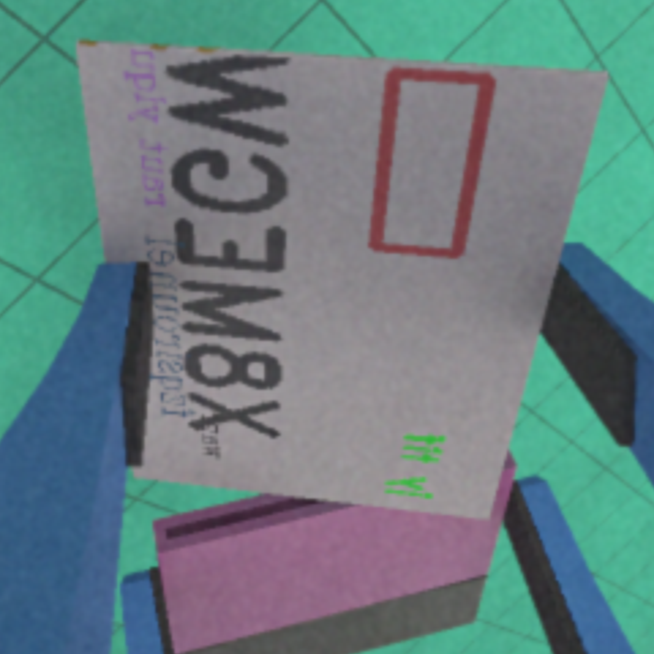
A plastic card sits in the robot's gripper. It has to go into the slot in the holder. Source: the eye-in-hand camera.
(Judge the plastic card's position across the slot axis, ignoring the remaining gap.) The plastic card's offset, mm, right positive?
-4.6 mm
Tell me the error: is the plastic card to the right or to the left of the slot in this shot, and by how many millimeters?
To the left, 4.6 millimeters
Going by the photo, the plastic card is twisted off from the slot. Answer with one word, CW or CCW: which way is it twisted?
CW
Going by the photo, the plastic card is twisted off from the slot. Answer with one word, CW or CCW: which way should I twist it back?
CCW
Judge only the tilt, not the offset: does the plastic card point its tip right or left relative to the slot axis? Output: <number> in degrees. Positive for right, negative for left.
0
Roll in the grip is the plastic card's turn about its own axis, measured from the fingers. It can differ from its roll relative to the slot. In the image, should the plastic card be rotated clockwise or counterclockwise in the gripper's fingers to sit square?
counterclockwise
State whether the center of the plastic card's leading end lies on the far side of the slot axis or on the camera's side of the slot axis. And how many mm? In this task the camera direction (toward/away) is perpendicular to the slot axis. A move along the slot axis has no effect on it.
Camera's side, 2.9 mm
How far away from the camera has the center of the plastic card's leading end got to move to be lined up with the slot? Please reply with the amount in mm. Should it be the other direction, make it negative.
+2.9
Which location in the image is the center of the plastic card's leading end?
(307,495)
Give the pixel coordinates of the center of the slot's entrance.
(337,493)
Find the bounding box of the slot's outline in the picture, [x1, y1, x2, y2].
[168, 450, 499, 538]
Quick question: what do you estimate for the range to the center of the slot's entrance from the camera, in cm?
17.5 cm
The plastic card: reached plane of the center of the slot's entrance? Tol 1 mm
No
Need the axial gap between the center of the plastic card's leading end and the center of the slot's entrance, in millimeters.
3.2 mm
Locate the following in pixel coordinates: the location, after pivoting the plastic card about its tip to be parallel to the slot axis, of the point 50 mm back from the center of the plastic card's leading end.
(316,283)
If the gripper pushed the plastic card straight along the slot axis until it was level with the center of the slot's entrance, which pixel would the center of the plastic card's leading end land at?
(306,506)
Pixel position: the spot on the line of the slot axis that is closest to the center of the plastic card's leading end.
(338,482)
